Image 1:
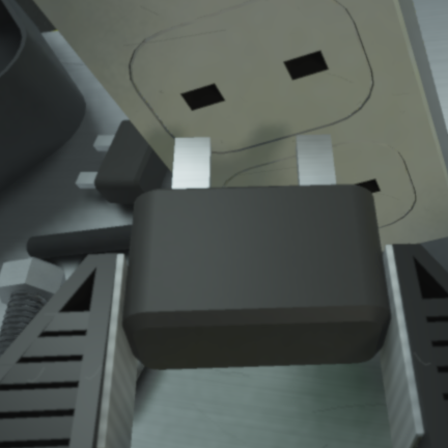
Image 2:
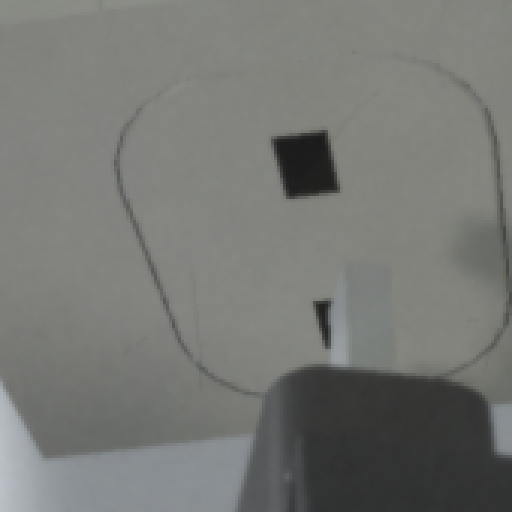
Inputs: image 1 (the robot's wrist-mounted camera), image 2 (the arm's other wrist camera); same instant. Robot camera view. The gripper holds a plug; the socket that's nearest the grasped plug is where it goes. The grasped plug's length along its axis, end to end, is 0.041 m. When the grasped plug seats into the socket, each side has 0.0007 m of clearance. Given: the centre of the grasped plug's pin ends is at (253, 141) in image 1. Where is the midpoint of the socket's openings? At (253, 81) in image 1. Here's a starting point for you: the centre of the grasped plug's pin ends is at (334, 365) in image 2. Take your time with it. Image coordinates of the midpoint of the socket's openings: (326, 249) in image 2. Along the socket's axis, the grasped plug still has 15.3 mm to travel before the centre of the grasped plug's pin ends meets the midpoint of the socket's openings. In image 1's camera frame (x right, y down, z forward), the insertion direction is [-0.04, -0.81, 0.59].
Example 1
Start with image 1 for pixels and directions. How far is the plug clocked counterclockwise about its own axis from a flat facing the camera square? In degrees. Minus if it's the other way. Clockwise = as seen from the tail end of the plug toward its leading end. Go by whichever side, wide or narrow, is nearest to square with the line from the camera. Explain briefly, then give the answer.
Across its leading end, its midline runs from (176, 143) to (329, 139)
Square to the camera, that would run from (176, 143) to (329, 140)
So it's rolled about 0°
Answer: 0

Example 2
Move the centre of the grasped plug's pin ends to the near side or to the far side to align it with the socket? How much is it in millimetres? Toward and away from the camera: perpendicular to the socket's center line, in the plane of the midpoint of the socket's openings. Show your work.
Image 1: leading end at (253, 141), socket at (253, 81)
Image 2: leading end at (334, 365), socket at (326, 249)
Let g be the gap along the axis, d the offset away from image 1's camera, and s the offset to the right in image 1
s ≈ -0.3 mm
In image 1 it looks 10.9 mm out along the axis: 0.69 g + 0.73 d = 10.9
In image 2 it looks 0.5 mm across the axis (right is positive): 0.98 d + 0.22 s = 0.5
Solving: g = 15.2 mm, d = 0.6 mm
Answer: 0.6 mm to the near side

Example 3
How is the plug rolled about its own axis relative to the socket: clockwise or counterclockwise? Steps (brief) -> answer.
Across its leading end, its midline runs from (176, 143) to (329, 139)
Matched to the socket, that would run from (184, 161) to (326, 120)
So it's rolled about 21° clockwise
Answer: Clockwise
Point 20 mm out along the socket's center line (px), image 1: (255, 159)
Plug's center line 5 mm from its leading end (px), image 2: (335, 406)
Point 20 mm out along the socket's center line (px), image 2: (330, 401)
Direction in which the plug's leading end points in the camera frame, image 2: [-0.05, -0.81, 0.59]
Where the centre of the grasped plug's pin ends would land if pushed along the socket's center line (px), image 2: (330, 252)
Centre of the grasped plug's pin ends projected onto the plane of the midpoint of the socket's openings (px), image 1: (252, 83)

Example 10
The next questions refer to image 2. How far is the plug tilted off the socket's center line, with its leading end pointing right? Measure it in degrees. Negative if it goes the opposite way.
0
